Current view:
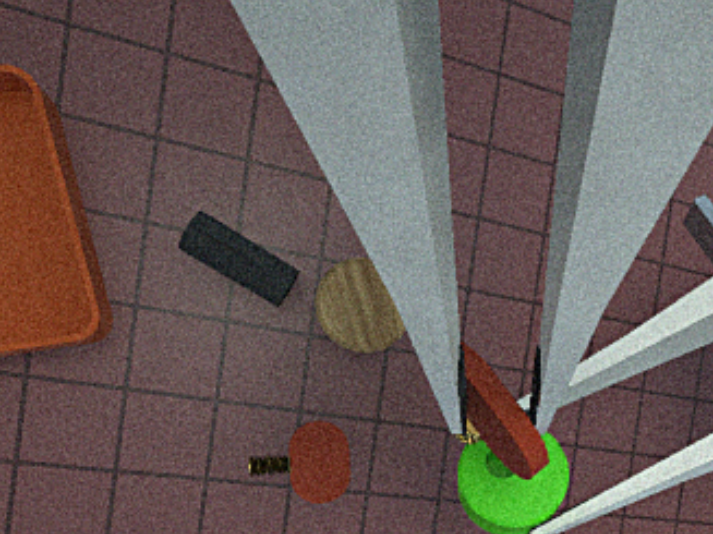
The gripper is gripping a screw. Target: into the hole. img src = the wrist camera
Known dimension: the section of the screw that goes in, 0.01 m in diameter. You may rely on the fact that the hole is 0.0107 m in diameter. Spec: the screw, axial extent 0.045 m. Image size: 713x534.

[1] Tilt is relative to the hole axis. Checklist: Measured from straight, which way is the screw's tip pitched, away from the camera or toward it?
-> The tip is pitched 11.6° away from the camera.
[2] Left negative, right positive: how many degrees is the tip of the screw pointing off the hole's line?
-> -9.6°
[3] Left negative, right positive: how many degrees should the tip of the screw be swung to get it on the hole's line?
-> 9.6°
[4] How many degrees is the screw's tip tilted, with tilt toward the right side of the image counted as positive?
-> -9.6°
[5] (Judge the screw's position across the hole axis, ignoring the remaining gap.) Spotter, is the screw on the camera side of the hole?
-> No
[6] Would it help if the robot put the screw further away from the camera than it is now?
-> No
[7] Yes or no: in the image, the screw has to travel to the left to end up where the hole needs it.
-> No
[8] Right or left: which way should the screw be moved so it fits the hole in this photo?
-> right
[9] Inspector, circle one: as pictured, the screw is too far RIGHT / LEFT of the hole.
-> Left
